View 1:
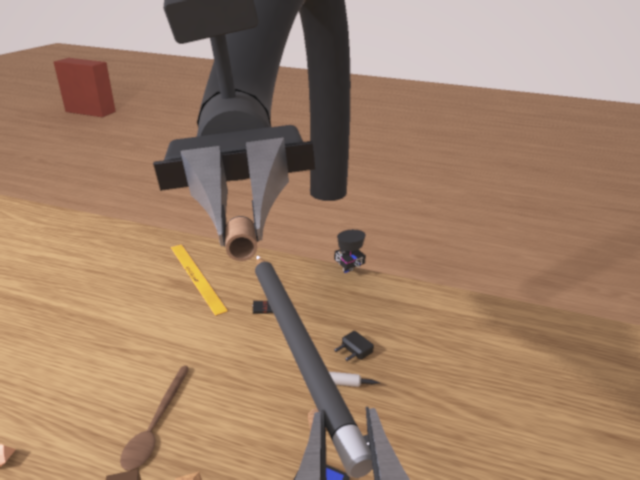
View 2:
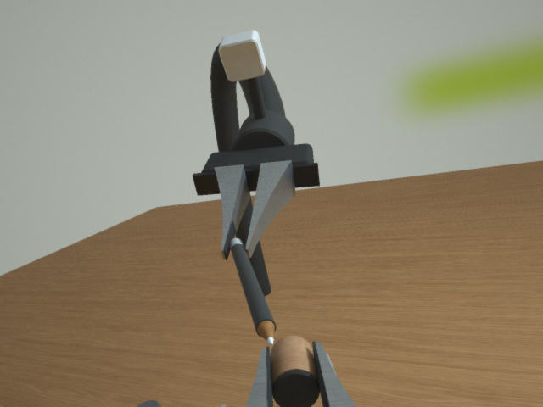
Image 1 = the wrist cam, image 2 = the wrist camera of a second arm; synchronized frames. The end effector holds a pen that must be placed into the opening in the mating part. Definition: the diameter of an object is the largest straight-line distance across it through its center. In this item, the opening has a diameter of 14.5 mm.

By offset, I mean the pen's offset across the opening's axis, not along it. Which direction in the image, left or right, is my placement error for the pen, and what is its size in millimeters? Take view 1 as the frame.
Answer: Right, 8.8 mm

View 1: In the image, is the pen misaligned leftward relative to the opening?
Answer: No

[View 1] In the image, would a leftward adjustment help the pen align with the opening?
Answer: Yes

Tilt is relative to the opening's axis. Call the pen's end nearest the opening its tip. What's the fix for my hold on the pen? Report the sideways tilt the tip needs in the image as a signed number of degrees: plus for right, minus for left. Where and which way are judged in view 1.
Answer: 10°

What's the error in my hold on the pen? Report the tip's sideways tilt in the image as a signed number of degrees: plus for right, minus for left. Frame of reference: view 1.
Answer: -10°
